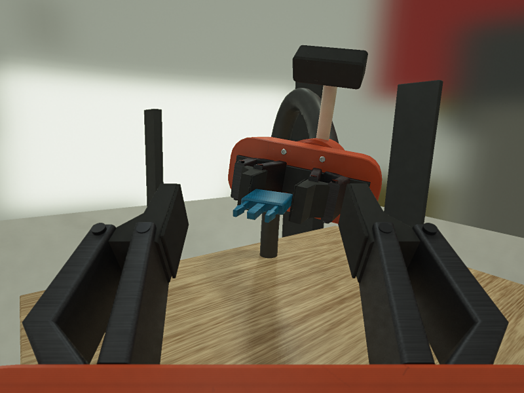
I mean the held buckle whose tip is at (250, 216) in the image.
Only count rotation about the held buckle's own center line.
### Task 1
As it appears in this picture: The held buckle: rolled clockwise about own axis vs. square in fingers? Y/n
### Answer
No
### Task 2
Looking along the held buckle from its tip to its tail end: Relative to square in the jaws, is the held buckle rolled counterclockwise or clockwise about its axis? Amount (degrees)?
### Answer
Counterclockwise, 5 degrees
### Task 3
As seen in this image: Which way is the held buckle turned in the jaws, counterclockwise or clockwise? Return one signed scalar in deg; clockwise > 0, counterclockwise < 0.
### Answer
-5
